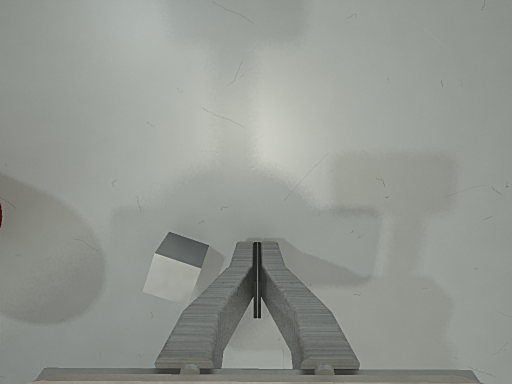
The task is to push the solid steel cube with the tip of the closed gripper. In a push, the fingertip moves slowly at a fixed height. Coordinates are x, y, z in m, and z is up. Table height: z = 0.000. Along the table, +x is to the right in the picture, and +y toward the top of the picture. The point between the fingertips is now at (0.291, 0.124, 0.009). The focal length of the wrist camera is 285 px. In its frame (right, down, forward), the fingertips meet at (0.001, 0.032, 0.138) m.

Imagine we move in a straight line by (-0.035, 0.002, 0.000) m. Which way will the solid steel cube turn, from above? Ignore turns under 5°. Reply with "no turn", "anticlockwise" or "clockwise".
anticlockwise

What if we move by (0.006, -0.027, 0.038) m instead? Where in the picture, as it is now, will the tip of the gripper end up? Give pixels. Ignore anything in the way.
(273, 371)
